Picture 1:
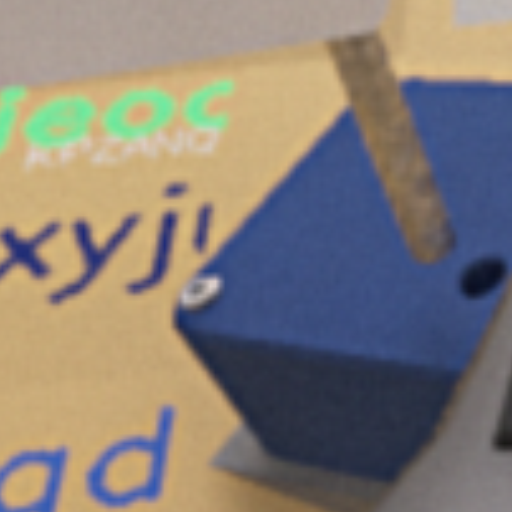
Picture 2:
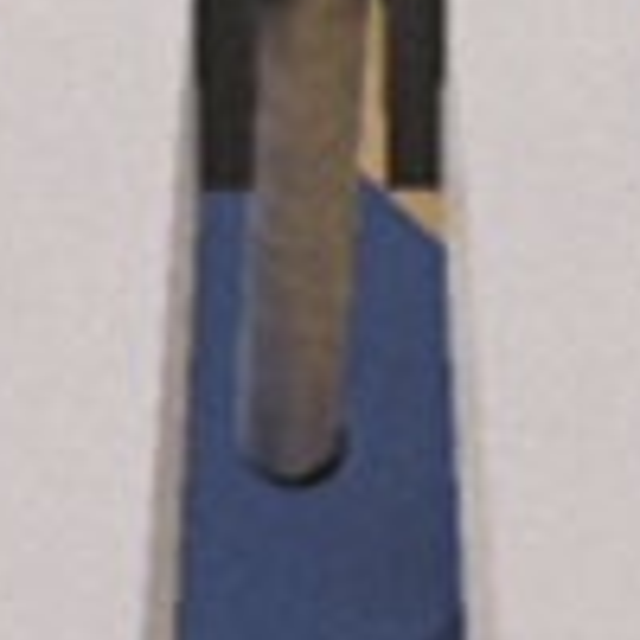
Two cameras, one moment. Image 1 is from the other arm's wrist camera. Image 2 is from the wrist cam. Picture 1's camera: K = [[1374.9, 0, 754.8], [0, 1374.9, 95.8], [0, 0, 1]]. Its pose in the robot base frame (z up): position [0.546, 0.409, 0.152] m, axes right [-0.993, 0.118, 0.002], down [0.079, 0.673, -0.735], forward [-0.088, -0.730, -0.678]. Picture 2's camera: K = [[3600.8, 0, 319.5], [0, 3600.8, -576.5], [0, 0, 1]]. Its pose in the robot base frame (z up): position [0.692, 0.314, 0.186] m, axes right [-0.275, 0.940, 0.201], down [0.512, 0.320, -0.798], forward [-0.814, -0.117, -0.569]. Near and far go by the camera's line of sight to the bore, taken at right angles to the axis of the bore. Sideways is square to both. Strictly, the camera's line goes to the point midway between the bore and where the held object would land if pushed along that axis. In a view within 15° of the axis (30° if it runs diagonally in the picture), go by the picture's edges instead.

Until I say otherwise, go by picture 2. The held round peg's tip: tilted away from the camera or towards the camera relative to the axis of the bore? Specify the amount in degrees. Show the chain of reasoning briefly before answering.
Tip at [286, 436]
30 mm back along its center line: [310, 63]
If it were straight, that would be at [282, 119]
The difference has a component of 58.3 px away from the camera
At about 18.86 px/mm, that's 58.3 / 18.86 = 3.1 mm
Its rear end leans asin(3.1 / 30) = 6° that way, so its tip points towards the camera
Answer: 6 degrees towards
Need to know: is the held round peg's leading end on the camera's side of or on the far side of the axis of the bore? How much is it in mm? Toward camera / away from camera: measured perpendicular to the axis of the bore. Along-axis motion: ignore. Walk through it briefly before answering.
Picture 2: tip at [286, 436], bore at [298, 436]
Picture 1: tip at [435, 249], bore at [480, 277]
Let g be the gap along the axis, d the offset away from picture 2's camera, and s the offset to the right in picture 2
s ≈ -0.6 mm
In picture 2 it looks 0.0 mm out along the axis: 0.46 g + 0.89 d = 0.0
In picture 1 it looks 5.0 mm out along the axis: 0.79 g - 0.03 d - 0.61 s = 5.0
Solving: g = 5.8 mm, d = -3.0 mm
Answer: 3.0 mm to the camera's side
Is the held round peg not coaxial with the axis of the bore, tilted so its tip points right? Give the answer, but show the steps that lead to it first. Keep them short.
Tip at [286, 436]
30 mm back along its center line: [310, 63]
If it were straight, that would be at [282, 119]
The difference has a component of 28.8 px right
At about 22.0 px/mm, that's 28.8 / 22.0 = 1.3 mm
Its rear end leans asin(1.3 / 30) = 2° that way, so its tip points left
Answer: No
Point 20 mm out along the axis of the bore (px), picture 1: [407, 140]
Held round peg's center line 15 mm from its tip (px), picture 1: [393, 141]
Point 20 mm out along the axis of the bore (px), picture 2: [296, 241]
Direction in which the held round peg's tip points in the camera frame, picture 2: [-0.04, 0.75, 0.66]
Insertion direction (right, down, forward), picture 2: [0.00, 0.68, 0.73]
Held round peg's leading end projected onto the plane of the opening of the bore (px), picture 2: [287, 488]
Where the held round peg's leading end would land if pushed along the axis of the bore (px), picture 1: [455, 286]
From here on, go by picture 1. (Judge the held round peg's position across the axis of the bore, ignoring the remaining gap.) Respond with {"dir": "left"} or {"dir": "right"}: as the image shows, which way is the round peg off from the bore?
{"dir": "left"}
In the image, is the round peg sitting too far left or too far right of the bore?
Left
